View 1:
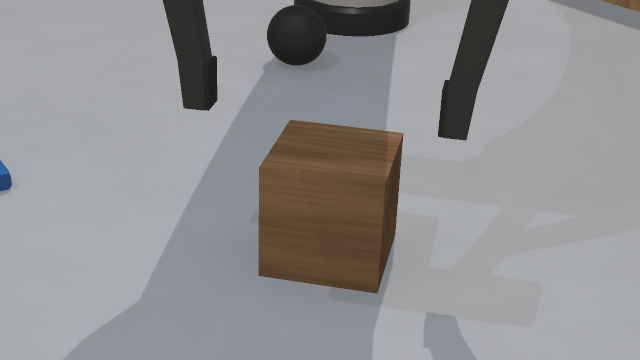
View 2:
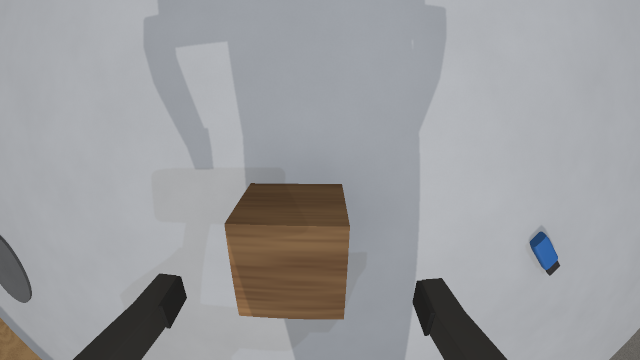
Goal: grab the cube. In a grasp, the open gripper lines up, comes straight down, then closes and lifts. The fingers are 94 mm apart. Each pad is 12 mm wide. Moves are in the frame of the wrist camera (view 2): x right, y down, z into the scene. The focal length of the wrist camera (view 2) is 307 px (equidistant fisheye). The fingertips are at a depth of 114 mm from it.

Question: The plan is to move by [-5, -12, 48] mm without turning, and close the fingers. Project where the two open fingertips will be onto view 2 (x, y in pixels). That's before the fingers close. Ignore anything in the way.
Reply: [210, 237] and [380, 239]

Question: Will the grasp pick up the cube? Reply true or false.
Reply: true
